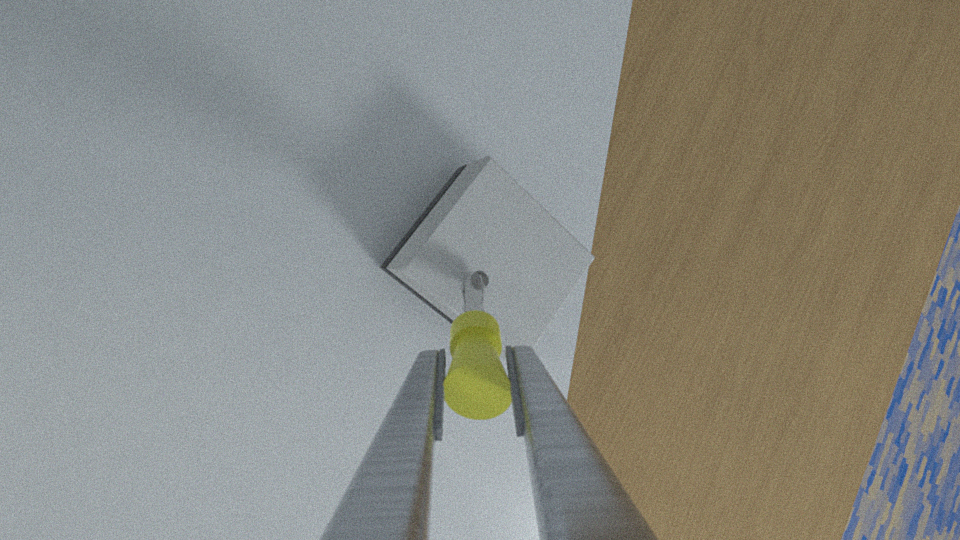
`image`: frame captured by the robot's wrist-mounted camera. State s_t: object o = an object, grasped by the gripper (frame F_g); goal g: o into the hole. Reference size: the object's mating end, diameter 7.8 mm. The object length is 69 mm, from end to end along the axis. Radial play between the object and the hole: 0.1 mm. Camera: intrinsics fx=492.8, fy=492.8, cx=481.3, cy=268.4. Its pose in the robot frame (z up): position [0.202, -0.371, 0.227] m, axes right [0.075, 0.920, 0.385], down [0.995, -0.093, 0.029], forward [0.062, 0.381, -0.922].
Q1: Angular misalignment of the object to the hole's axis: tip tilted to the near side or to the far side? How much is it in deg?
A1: 17° to the far side
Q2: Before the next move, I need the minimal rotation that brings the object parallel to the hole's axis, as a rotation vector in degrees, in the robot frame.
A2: [-21, -23, 0]
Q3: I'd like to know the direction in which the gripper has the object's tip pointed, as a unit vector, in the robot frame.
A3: [-0.38, 0.35, -0.86]
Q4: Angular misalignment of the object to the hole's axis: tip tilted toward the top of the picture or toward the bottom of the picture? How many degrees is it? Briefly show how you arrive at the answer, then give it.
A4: Tip at [472, 279]
50 mm back along its center line: [476, 353]
If it were straight, that would be at [532, 287]
The difference has a component of 72.8 px toward the bottom of the picture
At about 3.26 px/mm, that's 72.8 / 3.26 = 22.3 mm
Its rear end leans asin(22.3 / 50) = 26° that way, so its tip points toward the top of the picture
So: 26° up
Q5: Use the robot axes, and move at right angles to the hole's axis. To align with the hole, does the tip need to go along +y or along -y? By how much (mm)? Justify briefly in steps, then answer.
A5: Move toward the bottom of the picture ≈ -0.1 mm, along [0.98, -0.22, 0.00]
Move to the far side ≈ 4.5 mm, along [0.22, 0.98, 0.00]
y: -0.1 × -0.22 + 4.5 × 0.98 = 4.4 mm
So: 4.4 mm +y
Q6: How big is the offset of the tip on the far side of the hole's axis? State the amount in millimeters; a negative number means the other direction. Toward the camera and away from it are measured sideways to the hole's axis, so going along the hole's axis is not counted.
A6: -4.5
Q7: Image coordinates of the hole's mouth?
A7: [479, 280]
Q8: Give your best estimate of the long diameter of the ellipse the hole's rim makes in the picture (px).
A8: 19
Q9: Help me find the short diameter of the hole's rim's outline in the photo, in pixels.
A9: 18
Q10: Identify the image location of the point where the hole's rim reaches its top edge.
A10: [480, 270]
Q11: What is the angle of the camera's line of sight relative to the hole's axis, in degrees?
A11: 23
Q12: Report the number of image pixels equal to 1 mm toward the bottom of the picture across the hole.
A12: 2.4
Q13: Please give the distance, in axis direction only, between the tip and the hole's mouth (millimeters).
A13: 3.7
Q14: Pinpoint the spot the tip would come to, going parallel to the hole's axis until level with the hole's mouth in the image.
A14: [469, 279]
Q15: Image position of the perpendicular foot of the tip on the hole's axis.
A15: [483, 280]
